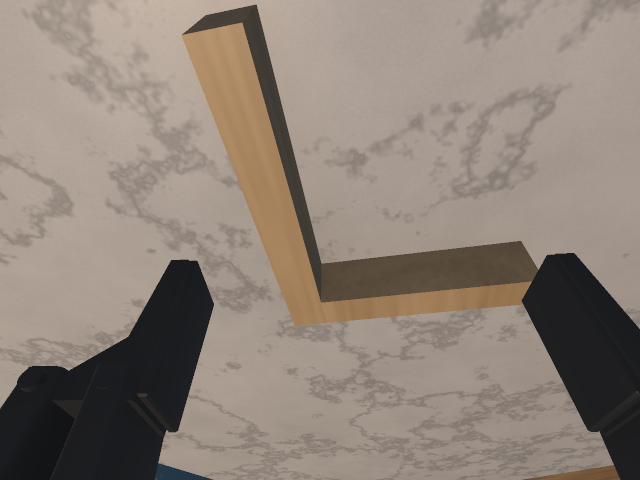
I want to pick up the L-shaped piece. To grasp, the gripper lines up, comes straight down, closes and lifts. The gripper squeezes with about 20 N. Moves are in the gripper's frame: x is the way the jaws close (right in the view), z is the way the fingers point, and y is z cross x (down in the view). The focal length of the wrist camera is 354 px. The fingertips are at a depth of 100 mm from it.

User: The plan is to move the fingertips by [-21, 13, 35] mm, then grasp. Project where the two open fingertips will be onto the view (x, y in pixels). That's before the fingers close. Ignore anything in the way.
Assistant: [182, 235] and [422, 231]

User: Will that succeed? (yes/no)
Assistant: yes

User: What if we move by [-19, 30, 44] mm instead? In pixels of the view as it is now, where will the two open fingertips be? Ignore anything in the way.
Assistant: [206, 251] and [418, 247]

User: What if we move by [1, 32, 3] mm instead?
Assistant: [233, 336] and [496, 333]

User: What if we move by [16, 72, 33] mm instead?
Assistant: [292, 328] and [481, 326]

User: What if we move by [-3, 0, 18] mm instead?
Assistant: [211, 240] and [497, 234]
